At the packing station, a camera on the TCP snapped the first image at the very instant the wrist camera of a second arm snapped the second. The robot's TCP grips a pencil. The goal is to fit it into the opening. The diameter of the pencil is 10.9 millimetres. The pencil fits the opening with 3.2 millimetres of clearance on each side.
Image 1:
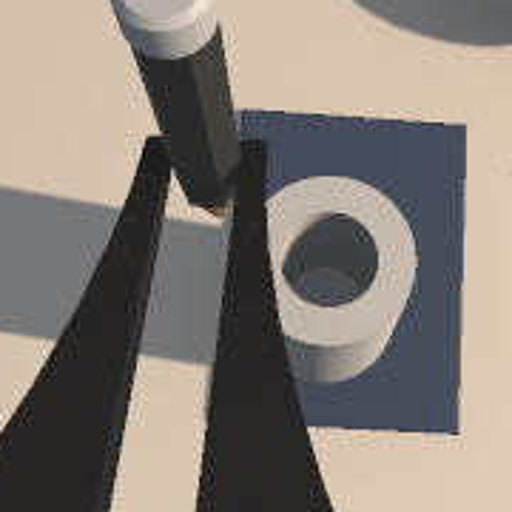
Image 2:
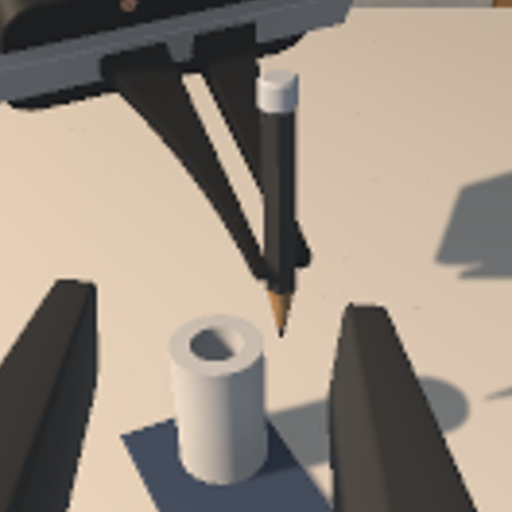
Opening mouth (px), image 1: [329, 259]
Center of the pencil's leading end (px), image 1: [219, 215]
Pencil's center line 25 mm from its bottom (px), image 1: [208, 170]
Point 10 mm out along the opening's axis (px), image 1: [331, 244]
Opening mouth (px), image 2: [216, 343]
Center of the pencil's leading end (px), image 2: [281, 337]
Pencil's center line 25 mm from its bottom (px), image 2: [280, 273]
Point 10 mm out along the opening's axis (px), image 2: [214, 319]
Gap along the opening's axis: 0.2 mm
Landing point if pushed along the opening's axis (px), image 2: [281, 337]
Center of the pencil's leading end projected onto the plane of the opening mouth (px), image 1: [219, 215]
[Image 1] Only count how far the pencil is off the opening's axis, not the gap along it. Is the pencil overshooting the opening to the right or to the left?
left
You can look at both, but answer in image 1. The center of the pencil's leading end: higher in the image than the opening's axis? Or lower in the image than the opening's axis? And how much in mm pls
7.6 mm higher
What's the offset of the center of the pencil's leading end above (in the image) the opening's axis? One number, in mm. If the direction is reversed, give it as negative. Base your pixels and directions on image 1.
7.6
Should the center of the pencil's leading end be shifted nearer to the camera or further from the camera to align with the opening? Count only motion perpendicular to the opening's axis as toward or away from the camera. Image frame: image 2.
Nearer
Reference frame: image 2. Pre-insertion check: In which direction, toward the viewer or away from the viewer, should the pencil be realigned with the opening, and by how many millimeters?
Toward the viewer, 1.8 mm
